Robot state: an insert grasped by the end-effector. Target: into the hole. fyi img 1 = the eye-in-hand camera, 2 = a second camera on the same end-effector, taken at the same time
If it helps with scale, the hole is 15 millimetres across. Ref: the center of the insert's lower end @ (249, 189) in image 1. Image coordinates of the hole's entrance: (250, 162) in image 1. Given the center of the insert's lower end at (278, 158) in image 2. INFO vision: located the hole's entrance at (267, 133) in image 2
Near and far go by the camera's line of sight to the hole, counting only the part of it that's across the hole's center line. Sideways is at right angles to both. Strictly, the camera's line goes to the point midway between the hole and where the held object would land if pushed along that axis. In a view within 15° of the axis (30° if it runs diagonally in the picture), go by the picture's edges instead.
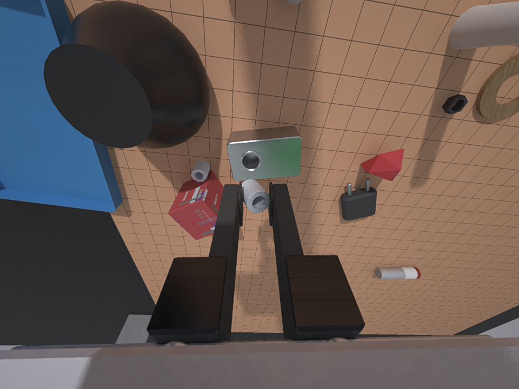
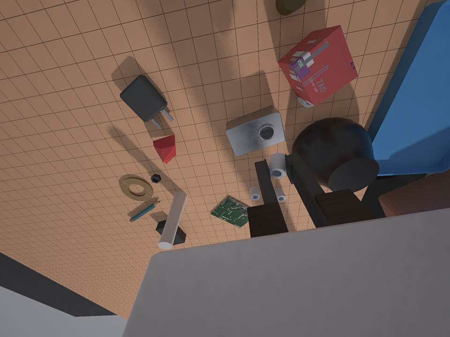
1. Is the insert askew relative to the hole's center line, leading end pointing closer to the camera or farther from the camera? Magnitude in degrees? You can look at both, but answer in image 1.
12° farther
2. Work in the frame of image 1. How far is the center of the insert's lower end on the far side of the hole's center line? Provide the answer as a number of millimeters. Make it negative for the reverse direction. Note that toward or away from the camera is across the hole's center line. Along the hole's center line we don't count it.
-4.5
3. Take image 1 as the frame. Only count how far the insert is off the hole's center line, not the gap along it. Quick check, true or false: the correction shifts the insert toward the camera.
False
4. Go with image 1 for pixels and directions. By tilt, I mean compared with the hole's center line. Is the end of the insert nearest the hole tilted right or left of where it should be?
left
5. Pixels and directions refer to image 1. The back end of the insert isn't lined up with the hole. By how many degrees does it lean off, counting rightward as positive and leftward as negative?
+19°
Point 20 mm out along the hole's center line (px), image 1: (250, 174)
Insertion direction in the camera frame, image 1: [-0.02, -0.61, 0.79]
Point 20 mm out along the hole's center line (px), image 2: (271, 141)
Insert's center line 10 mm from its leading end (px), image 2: (277, 166)
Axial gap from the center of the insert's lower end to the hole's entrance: 46.3 mm
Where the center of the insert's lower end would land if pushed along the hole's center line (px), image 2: (267, 137)
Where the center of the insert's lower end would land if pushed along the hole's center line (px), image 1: (250, 157)
